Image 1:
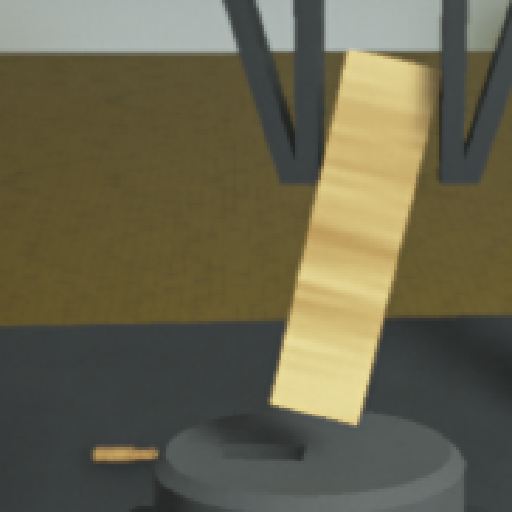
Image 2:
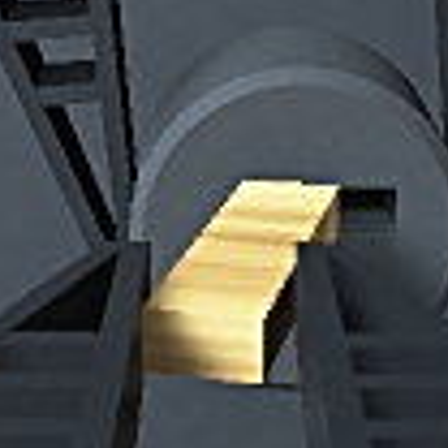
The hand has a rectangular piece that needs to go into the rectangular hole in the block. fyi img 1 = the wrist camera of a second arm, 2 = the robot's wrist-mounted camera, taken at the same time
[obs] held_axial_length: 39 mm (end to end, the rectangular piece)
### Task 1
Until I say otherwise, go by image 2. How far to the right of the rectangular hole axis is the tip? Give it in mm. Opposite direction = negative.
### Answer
-6.0
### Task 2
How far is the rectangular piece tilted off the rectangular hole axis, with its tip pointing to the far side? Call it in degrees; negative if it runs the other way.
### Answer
4
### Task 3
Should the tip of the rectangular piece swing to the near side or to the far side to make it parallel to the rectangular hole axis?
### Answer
Near side
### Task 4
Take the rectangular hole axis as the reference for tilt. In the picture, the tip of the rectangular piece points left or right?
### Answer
right
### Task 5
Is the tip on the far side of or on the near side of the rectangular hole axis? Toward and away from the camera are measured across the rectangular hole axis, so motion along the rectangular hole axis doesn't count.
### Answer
Near side
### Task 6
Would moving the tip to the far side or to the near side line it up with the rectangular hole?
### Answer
Far side
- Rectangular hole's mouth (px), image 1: (261, 452)
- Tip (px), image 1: (316, 407)
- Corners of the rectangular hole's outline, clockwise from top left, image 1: (223, 443), (306, 445), (301, 460), (214, 458)
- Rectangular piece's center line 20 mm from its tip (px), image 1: (355, 234)
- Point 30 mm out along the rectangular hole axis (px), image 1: (258, 193)
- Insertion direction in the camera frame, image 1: [0.00, 0.98, 0.18]
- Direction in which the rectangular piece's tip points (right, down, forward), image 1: [-0.21, 0.95, 0.23]
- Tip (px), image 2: (290, 208)
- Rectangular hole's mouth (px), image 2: (349, 212)
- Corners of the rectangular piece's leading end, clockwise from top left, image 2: (244, 180), (338, 186), (337, 237), (244, 230)
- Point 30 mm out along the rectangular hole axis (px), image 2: (377, 320)
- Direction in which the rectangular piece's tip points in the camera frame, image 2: [0.22, -0.16, 0.96]
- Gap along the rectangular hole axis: 6.2 mm
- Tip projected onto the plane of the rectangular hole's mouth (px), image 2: (288, 190)
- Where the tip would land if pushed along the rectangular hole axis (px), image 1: (316, 460)
